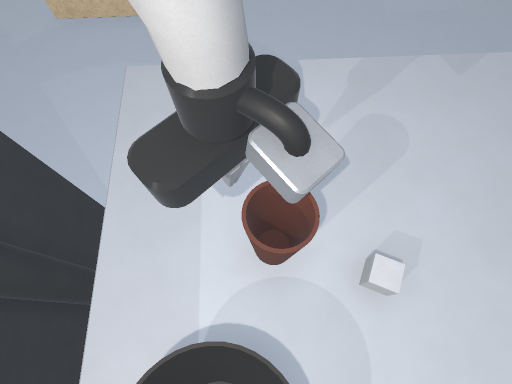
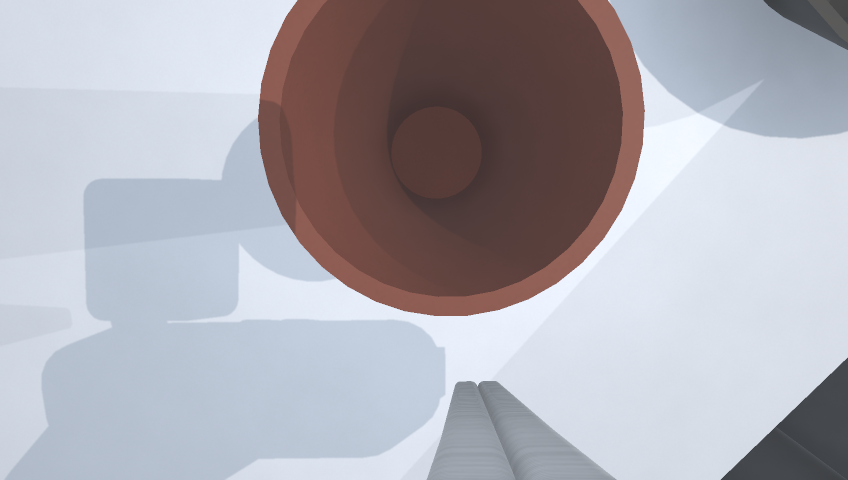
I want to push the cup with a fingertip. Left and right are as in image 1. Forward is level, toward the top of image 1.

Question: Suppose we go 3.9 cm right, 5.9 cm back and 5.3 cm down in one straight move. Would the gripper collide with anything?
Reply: Yes
